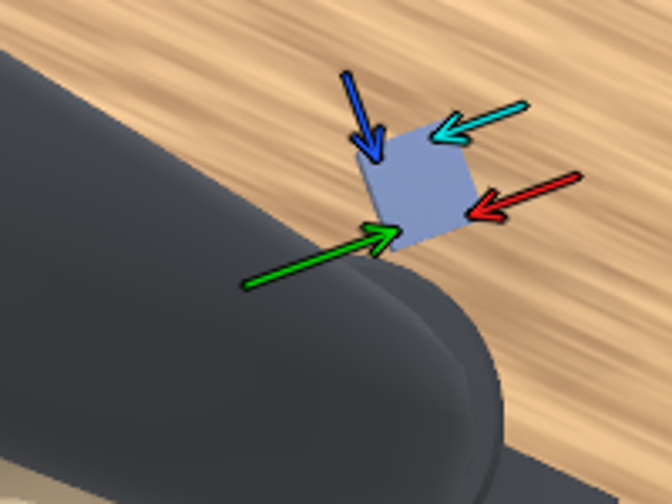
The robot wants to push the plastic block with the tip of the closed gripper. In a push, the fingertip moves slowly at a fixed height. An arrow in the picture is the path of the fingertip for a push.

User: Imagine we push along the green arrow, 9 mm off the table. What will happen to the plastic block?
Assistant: It slides, and turns counterclockwise by about 45° (seen from above).
